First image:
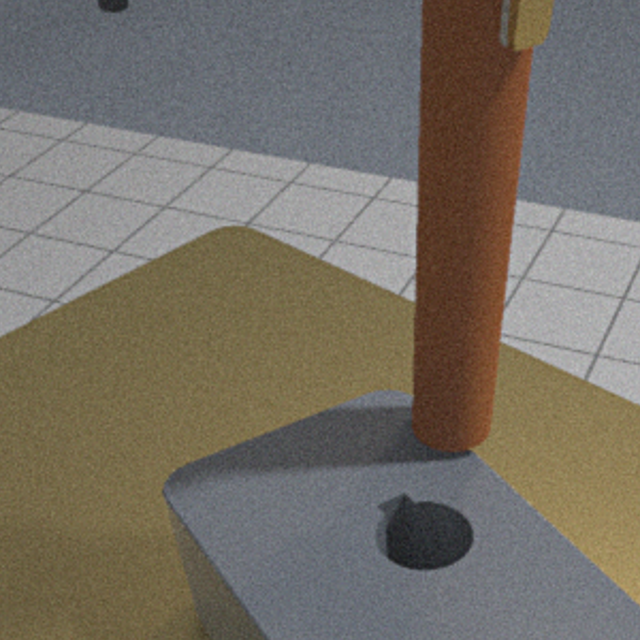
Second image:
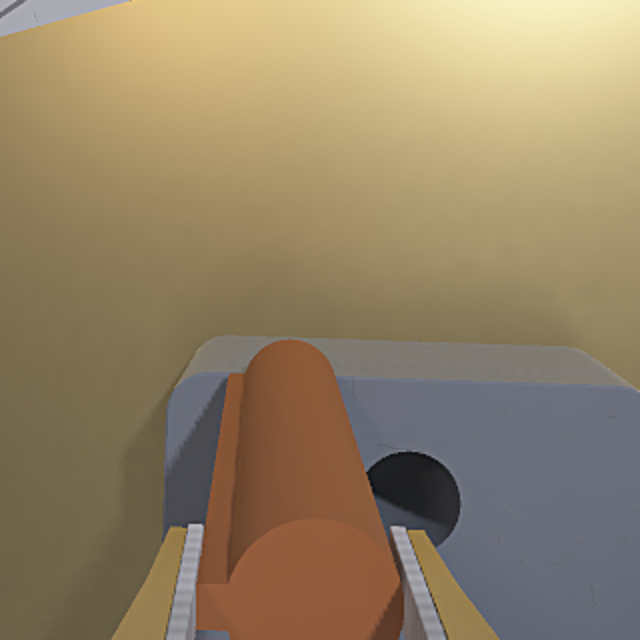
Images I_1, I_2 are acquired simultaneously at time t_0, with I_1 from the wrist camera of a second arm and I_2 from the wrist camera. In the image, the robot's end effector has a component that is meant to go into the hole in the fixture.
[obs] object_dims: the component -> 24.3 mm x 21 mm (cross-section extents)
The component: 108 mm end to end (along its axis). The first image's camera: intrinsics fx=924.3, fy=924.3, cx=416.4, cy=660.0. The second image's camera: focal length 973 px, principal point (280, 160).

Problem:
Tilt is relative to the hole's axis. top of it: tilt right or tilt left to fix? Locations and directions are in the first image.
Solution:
left
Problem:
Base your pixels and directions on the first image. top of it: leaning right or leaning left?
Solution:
right
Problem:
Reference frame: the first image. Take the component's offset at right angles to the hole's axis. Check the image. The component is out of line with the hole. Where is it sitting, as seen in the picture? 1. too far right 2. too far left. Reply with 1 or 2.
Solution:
1
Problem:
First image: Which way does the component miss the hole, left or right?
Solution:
right
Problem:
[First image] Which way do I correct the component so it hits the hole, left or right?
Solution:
left
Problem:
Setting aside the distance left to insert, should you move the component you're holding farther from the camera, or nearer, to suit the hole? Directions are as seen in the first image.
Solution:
Nearer
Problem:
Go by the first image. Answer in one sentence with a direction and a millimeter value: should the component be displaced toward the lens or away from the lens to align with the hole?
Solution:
It should be displaced 38.3 mm toward the lens.
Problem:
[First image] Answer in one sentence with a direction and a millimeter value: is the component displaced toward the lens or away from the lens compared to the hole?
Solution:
It is displaced 38.3 mm away from the lens.
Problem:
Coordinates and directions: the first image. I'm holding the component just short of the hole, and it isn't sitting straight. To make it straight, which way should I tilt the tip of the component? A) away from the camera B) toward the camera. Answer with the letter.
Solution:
B
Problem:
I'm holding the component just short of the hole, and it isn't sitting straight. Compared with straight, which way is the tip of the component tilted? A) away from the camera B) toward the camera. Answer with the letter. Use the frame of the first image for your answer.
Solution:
A
